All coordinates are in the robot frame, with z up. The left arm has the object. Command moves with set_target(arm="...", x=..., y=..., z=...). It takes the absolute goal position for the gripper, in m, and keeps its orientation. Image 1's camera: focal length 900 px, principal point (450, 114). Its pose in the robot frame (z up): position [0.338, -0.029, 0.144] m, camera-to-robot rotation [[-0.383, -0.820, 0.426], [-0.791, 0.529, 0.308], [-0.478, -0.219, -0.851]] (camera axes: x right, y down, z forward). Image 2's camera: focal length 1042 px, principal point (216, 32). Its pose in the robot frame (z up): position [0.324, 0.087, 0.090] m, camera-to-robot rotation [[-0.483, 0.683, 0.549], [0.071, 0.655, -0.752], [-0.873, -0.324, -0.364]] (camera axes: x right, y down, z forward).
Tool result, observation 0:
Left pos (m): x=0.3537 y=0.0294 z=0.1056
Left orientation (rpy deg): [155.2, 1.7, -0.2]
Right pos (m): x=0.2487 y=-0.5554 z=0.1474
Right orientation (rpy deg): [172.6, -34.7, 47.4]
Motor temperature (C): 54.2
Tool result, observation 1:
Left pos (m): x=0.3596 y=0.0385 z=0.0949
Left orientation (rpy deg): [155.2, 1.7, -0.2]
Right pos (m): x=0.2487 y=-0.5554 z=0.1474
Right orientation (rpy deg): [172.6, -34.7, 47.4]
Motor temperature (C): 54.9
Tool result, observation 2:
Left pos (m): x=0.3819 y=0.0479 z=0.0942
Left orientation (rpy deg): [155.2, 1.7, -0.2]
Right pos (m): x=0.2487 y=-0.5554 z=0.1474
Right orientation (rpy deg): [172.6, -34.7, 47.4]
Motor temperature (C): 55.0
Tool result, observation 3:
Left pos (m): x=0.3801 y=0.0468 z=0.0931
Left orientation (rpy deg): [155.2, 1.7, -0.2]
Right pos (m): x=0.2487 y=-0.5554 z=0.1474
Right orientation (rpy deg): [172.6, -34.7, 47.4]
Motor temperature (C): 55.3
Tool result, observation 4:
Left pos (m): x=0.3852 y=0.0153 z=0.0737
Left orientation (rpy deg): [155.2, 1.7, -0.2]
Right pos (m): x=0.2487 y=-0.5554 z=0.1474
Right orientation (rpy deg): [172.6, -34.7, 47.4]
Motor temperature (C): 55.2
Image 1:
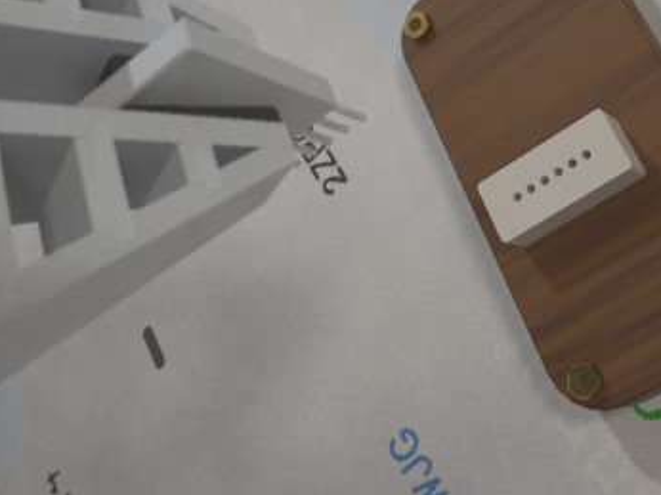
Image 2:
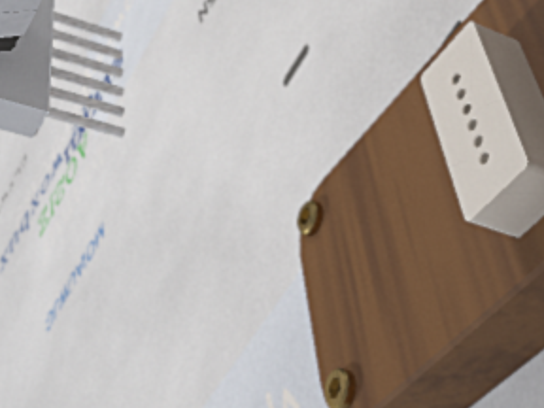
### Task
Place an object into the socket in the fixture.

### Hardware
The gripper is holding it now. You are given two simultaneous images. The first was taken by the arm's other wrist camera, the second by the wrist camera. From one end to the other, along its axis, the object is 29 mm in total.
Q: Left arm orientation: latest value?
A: [155.2, 1.7, -0.2]
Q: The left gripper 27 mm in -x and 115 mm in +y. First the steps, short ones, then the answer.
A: Now at x=0.3852 y=0.0153 z=0.0737
Move by x=-0.0270 y=0.1150 z=0.0000
x: 0.3852 - 0.0270 = 0.3582
y: 0.0153 + 0.1150 = 0.1303
z: 0.0737 + 0.0000 = 0.0737
Answer: set_target(arm="left", x=0.3582, y=0.1303, z=0.0737)
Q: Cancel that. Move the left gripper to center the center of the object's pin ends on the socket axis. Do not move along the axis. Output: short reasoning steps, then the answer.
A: Now at x=0.3852 y=0.0153 z=0.0737
Move by x=-0.0025 y=-0.0111 z=0.0000
x: 0.3852 - 0.0025 = 0.3827
y: 0.0153 - 0.0111 = 0.0042
z: 0.0737 + 0.0000 = 0.0737
Answer: set_target(arm="left", x=0.3827, y=0.0042, z=0.0737)
